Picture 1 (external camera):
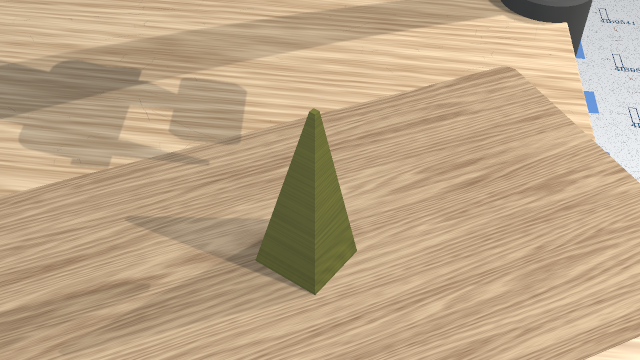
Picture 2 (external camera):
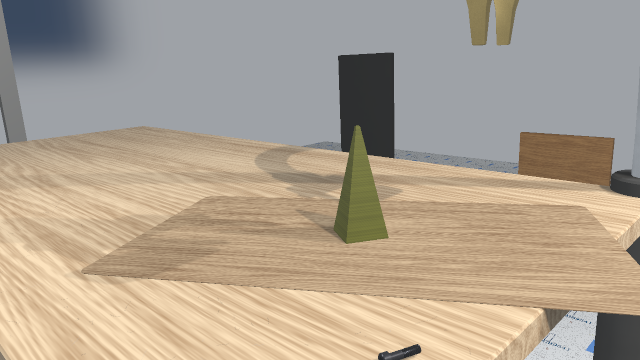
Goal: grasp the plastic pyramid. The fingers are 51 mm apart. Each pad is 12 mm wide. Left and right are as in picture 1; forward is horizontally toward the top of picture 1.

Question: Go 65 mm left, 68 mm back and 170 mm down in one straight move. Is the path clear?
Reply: Yes
